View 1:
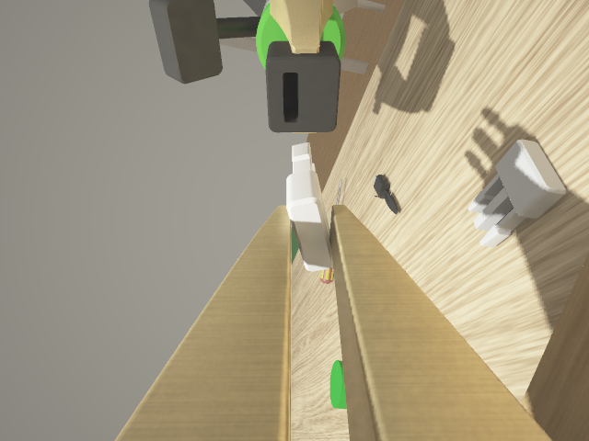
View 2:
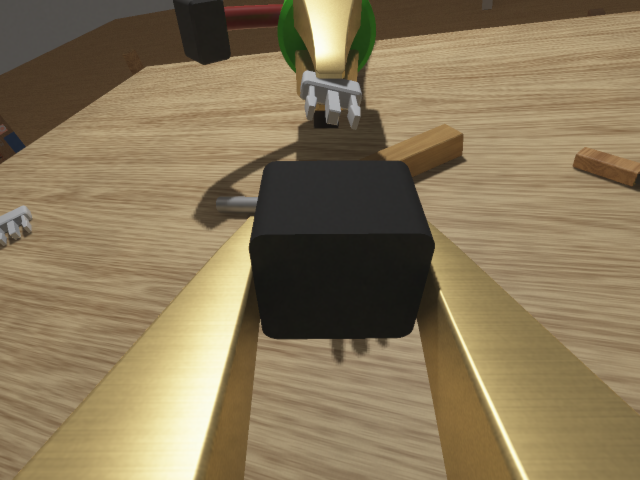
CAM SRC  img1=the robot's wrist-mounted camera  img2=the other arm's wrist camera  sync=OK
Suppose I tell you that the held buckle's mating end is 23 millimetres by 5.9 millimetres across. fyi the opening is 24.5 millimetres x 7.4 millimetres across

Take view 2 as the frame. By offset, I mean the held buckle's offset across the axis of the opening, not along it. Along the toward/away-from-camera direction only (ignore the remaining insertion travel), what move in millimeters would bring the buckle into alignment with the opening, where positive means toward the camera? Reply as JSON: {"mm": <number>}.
{"mm": 5.7}

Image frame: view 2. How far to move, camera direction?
5.7 mm toward the camera.

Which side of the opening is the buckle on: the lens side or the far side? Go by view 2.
the far side

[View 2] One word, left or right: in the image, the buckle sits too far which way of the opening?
right

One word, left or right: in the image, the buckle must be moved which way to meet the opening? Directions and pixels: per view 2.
left

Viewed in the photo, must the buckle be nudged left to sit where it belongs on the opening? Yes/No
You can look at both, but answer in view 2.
Yes
